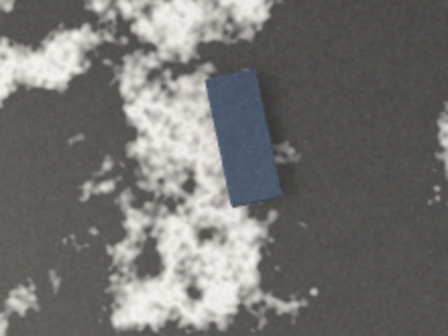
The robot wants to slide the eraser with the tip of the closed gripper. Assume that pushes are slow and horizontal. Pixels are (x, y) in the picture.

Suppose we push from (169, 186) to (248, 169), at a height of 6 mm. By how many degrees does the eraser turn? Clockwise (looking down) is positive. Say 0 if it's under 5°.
-34

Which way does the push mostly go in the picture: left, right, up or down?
right
